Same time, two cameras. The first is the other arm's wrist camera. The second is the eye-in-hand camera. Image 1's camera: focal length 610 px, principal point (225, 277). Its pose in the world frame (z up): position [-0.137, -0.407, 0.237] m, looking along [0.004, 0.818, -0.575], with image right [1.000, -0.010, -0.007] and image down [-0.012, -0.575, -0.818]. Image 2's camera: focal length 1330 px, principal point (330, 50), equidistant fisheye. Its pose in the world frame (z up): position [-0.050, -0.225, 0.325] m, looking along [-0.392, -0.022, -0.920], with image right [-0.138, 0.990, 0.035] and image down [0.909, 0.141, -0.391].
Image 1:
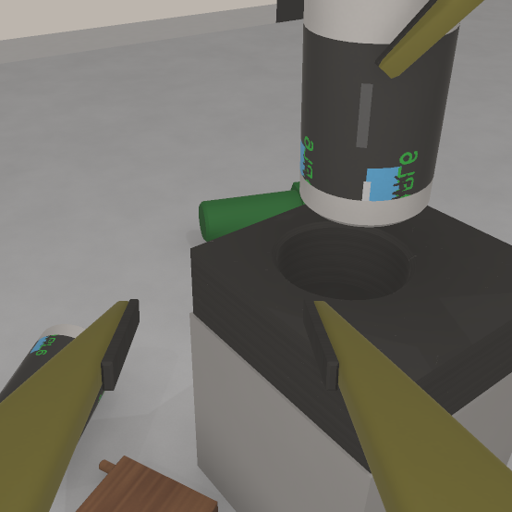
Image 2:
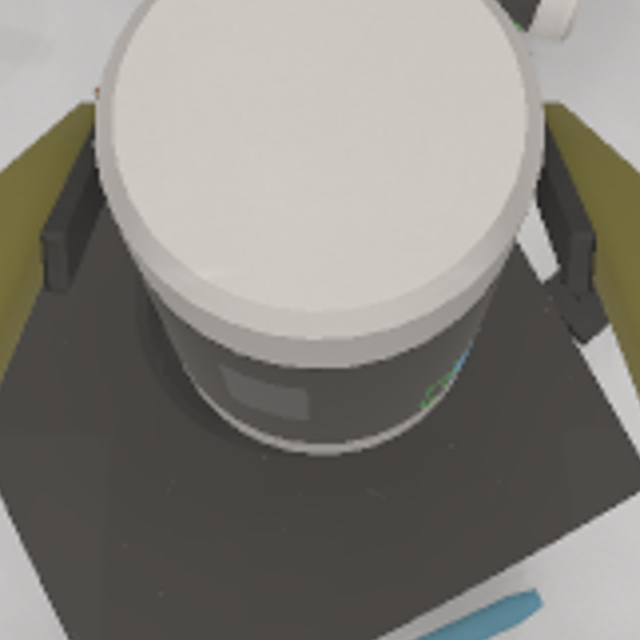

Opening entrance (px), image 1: (343, 256)
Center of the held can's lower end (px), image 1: (363, 195)
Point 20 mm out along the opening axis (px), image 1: (349, 205)
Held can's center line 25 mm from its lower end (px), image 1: (369, 125)
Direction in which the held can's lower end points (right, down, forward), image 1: [0.05, 0.79, 0.61]
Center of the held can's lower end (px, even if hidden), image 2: (323, 307)
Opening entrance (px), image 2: (291, 297)
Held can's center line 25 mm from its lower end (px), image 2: (322, 254)
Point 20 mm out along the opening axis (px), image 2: (292, 266)
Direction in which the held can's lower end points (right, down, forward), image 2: [0.00, 0.44, 0.90]
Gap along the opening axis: 2.08 cm
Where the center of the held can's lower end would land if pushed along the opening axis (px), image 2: (319, 335)
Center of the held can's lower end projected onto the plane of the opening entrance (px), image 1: (355, 248)

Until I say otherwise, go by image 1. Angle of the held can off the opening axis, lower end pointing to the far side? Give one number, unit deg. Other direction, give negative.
3

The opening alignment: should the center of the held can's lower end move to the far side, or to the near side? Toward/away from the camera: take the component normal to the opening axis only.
Near side

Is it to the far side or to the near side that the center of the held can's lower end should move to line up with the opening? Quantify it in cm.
0.63 cm to the near side

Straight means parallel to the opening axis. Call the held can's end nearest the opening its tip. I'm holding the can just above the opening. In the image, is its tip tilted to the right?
Yes

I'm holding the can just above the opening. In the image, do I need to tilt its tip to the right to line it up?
No
